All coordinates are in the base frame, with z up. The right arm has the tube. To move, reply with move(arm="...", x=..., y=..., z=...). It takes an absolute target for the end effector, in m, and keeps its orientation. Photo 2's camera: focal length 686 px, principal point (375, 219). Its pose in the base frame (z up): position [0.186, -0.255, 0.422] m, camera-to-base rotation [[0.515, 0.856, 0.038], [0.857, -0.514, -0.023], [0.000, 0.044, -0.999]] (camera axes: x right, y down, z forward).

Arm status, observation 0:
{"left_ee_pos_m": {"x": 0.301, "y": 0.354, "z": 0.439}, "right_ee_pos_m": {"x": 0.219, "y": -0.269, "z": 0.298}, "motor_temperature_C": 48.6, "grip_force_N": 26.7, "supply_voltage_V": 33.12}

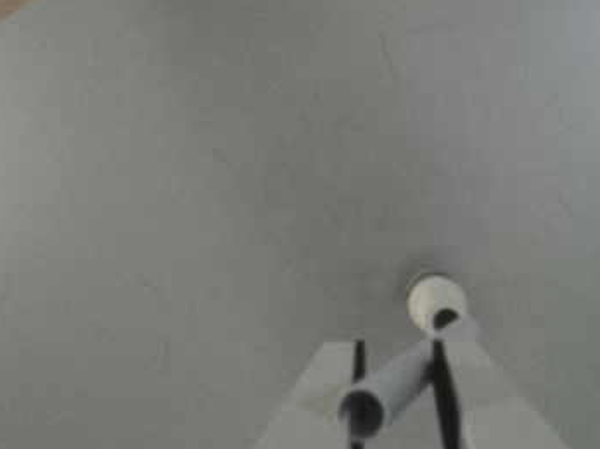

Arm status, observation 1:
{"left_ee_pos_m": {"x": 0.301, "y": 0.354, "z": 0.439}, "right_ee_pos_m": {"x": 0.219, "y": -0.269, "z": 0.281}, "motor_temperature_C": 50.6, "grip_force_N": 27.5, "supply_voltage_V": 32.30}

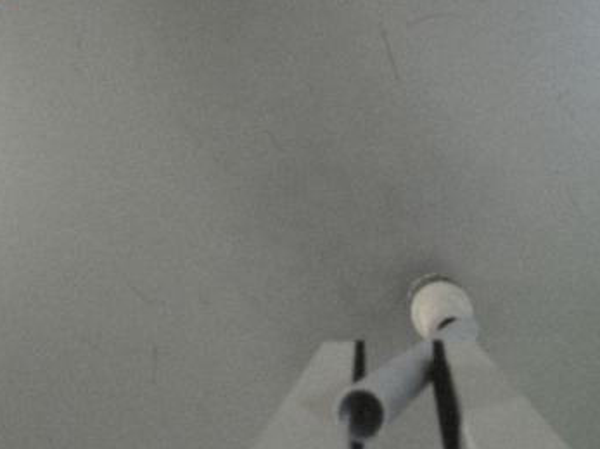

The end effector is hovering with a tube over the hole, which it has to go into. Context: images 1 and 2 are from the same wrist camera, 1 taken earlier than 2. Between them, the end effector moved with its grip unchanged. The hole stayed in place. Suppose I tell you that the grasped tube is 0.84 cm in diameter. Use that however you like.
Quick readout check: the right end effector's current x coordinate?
0.219
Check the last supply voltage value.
32.30 V
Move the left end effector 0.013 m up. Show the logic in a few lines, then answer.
Now at {"x": 0.301, "y": 0.354, "z": 0.439}
Move by {"x": 0.000, "y": 0.000, "z": 0.013}
x: 0.301 + 0.000 = 0.301
y: 0.354 + 0.000 = 0.354
z: 0.439 + 0.013 = 0.452
So: move(arm="left", x=0.301, y=0.354, z=0.452)
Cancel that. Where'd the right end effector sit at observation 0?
{"x": 0.219, "y": -0.269, "z": 0.298}
